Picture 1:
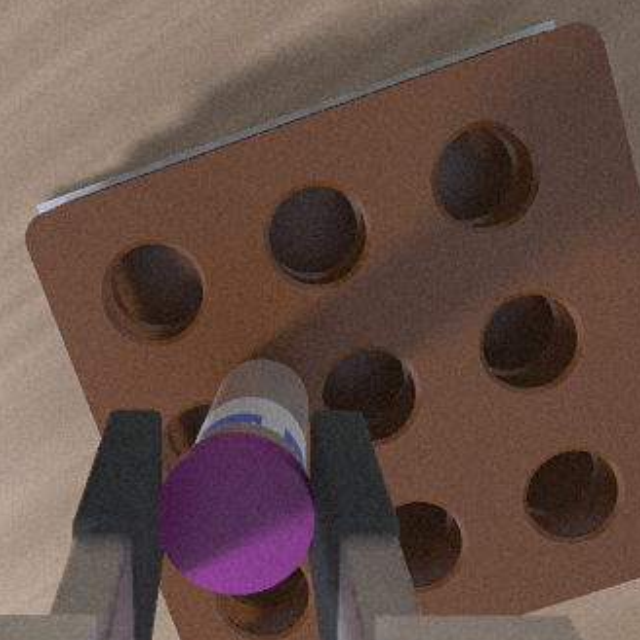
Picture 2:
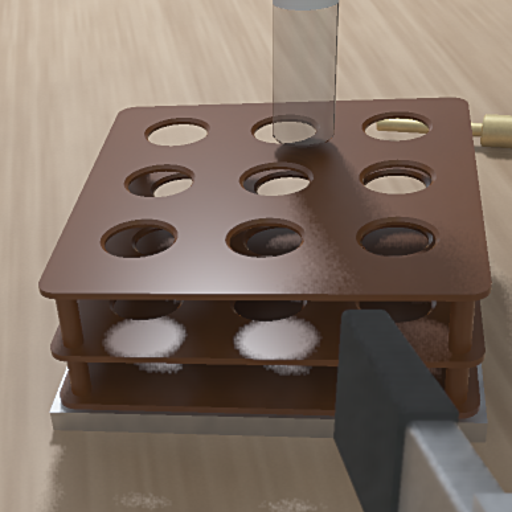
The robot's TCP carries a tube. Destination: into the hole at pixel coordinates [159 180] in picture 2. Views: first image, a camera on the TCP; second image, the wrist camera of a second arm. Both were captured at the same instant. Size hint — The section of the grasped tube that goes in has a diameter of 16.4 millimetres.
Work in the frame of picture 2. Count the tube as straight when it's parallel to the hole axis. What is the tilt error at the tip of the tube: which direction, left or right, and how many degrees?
Left, 2°

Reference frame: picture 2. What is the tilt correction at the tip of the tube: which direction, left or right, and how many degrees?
Right, 2°

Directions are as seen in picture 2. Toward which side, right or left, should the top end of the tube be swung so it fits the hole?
left

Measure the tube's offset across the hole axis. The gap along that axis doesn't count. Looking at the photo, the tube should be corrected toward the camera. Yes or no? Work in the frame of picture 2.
Yes

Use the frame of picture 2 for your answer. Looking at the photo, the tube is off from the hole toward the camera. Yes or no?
No

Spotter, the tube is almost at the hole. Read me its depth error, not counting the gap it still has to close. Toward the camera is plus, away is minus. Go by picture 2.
-13 mm

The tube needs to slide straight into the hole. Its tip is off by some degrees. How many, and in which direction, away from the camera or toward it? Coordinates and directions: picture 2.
3 degrees, toward the camera.

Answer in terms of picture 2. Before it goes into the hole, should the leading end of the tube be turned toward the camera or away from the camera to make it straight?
away

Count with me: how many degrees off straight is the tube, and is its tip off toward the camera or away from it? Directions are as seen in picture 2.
3 degrees, toward the camera.

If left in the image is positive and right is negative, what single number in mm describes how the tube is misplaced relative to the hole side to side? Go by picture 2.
-38 mm

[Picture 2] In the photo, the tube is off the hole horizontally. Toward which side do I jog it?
The left side
